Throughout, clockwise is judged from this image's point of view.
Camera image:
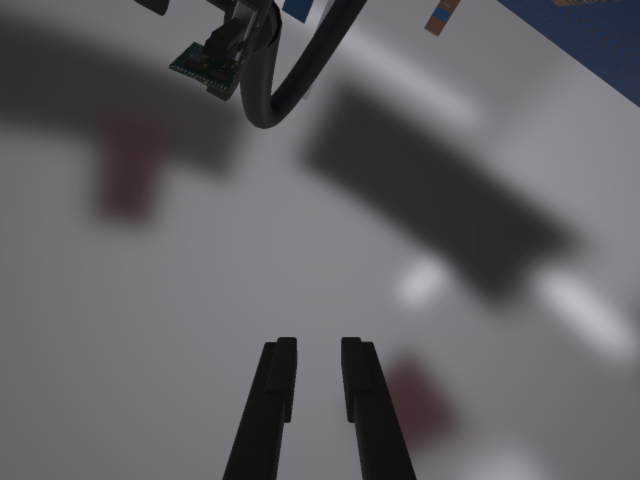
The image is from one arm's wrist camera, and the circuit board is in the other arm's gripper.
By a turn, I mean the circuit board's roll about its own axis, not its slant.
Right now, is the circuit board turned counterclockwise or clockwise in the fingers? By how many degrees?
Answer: 6.8° counterclockwise
